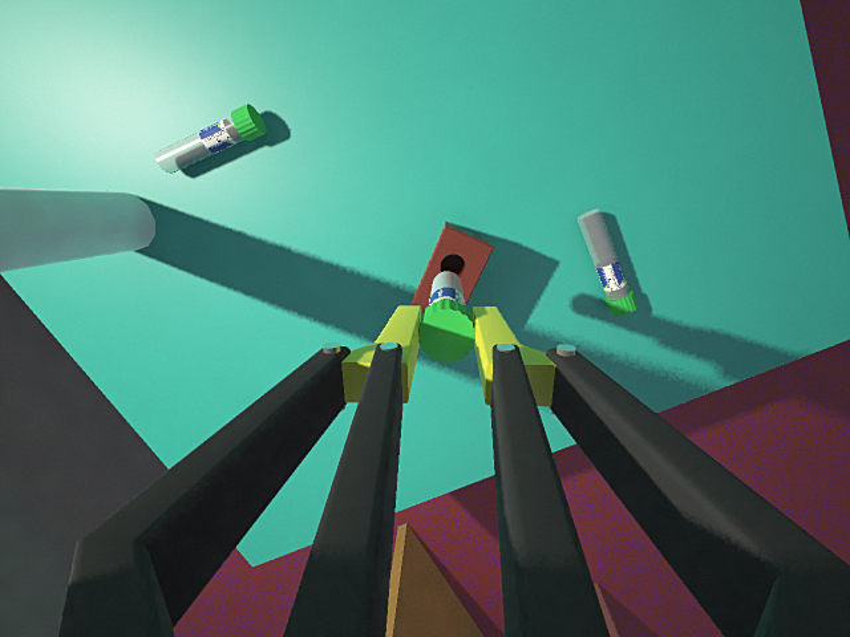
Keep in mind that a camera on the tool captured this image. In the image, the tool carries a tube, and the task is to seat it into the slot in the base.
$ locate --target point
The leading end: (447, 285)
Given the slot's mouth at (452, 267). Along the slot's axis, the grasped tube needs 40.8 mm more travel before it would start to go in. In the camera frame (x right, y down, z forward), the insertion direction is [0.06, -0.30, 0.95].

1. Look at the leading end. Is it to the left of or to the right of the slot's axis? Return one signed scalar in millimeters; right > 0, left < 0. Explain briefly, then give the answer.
Leading end at (447, 285), slot at (452, 267)
Gap along the axis ≈ 40.8 mm
Pushed straight in, it lands at (447, 271)
Its miss has a component of 5.6 px left
Scale that way ≈ 1.51 px/mm
Offset = 5.6 / 1.51 = 3.7 mm
Answer: -3.7
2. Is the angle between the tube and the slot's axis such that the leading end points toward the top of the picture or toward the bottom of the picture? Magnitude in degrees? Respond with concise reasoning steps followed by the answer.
Leading end at (447, 285)
50 mm back along its center line: (446, 311)
If it were straight, that would be at (446, 310)
The difference has a component of 0.3 px toward the bottom of the picture
At about 2.24 px/mm, that's 0.3 / 2.24 = 0.1 mm
Its rear end leans asin(0.1 / 50) = 0° that way
Answer: 0°
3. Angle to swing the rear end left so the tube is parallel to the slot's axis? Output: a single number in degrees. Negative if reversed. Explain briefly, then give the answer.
Leading end at (447, 285)
50 mm back along its center line: (446, 311)
If it were straight, that would be at (446, 310)
The difference has a component of 0.0 px right
At about 2.34 px/mm, that's 0.0 / 2.34 = 0.0 mm
Its rear end leans asin(0.0 / 50) = 0° that way
Answer: 0
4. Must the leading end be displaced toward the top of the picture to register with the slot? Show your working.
Leading end at (447, 285), slot at (452, 267)
Gap along the axis ≈ 40.8 mm
Pushed straight in, it lands at (447, 271)
Its miss has a component of 5.0 px toward the bottom of the picture
Scale that way ≈ 1.5 px/mm
Offset = 5.0 / 1.5 = 3.3 mm
Answer: Yes
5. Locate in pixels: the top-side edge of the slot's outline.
(453, 254)
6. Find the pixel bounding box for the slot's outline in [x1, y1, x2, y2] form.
[440, 254, 465, 279]
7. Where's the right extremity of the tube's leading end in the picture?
(460, 285)
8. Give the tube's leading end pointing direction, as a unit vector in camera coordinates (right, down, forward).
[0.06, -0.31, 0.95]
